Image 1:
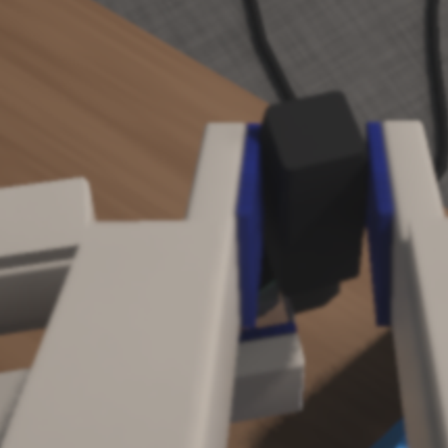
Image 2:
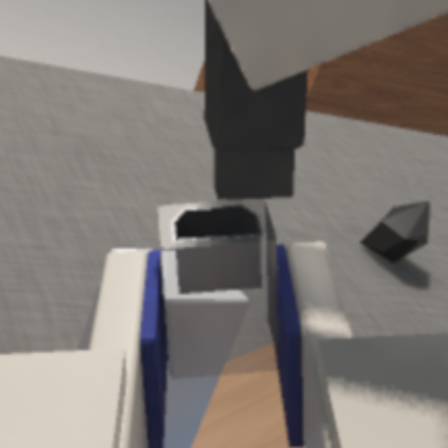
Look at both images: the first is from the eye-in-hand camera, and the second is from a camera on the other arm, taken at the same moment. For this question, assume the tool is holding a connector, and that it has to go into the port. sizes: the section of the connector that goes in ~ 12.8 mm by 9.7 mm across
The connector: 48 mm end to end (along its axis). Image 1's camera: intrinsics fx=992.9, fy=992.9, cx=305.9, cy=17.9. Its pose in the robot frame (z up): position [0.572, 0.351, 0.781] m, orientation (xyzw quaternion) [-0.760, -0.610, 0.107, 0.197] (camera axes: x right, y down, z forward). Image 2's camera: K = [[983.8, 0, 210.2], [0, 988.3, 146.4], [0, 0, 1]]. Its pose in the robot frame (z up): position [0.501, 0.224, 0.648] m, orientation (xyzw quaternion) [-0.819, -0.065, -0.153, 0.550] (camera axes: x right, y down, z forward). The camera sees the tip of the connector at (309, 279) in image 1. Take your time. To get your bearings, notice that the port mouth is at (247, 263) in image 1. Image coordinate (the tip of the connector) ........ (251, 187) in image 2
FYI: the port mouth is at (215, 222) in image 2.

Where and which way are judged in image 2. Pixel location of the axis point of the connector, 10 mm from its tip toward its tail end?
(252, 132)
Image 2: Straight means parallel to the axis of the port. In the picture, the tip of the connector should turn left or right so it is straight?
right
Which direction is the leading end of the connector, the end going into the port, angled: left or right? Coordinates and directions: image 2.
left
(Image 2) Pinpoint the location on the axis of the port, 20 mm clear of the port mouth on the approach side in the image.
(210, 104)
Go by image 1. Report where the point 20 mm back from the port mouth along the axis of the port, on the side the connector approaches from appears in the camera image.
(241, 203)
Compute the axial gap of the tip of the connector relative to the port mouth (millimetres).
0.5
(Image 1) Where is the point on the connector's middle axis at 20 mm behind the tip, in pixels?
(311, 224)
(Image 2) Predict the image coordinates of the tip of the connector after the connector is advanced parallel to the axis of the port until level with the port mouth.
(251, 190)
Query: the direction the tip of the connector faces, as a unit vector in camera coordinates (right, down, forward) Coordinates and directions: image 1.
[-0.02, 0.69, 0.72]
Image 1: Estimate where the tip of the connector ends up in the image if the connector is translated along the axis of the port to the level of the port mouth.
(309, 281)
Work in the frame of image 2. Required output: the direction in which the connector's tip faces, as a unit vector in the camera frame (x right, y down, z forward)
[-0.01, 0.93, 0.37]
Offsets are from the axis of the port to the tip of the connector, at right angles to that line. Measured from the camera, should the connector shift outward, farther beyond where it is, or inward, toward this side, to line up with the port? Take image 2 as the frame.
Inward
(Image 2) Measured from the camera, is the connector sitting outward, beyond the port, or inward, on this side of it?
Outward
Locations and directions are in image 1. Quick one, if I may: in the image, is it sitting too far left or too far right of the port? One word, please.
right
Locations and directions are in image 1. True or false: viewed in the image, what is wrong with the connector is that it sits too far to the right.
True
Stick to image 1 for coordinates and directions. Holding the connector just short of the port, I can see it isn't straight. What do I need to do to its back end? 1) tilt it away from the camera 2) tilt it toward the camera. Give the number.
1
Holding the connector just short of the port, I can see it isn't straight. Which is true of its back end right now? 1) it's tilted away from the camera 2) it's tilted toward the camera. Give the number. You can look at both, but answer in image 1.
2
